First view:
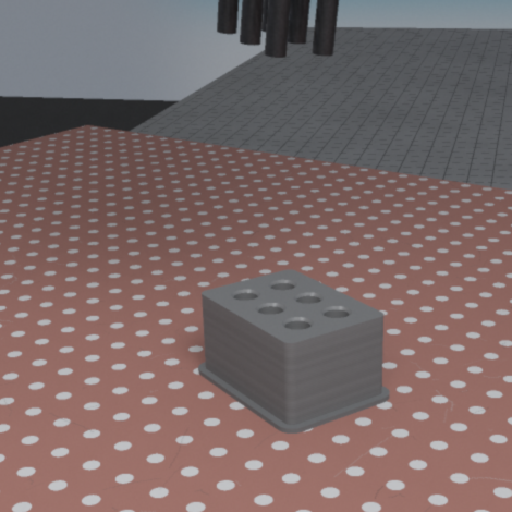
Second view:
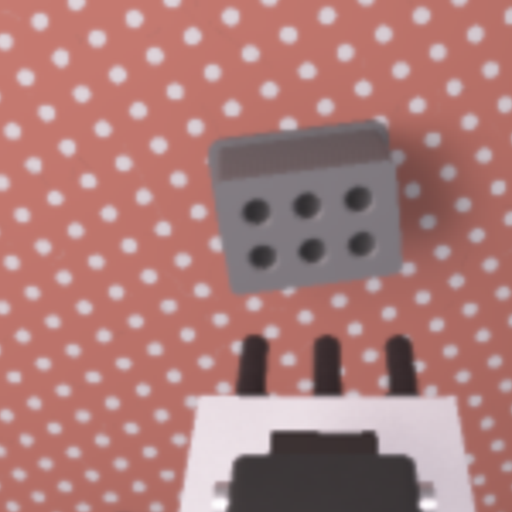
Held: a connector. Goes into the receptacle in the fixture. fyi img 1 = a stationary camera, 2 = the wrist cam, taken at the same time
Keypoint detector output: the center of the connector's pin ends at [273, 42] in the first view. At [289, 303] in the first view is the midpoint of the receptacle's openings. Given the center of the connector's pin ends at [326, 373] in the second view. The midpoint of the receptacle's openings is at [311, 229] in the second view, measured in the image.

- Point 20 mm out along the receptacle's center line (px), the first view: [288, 229]
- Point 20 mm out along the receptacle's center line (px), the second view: [319, 269]
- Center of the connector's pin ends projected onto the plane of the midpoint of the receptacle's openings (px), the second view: [297, 211]
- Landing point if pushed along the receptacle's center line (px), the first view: [279, 310]
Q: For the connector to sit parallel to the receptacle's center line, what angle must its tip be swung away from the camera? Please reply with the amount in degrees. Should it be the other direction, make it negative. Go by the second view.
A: +3
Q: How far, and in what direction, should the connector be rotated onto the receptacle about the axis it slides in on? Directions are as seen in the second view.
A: 5 degrees counterclockwise
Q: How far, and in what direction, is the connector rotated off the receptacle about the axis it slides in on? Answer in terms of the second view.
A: 5 degrees clockwise
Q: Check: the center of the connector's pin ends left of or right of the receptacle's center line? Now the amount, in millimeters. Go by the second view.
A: 2.3 mm left
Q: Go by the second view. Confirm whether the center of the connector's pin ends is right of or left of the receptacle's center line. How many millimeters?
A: 2.3 mm left
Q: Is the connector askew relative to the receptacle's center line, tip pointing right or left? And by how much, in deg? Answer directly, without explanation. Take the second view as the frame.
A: 6 deg right
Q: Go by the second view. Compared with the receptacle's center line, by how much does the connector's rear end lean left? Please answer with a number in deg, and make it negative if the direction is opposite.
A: +6
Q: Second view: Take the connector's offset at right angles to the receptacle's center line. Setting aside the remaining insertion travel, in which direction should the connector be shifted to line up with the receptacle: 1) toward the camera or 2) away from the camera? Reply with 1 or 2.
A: 2
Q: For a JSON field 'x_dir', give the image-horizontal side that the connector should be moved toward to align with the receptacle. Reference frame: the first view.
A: right
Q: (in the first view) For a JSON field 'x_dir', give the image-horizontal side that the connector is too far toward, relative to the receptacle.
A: left
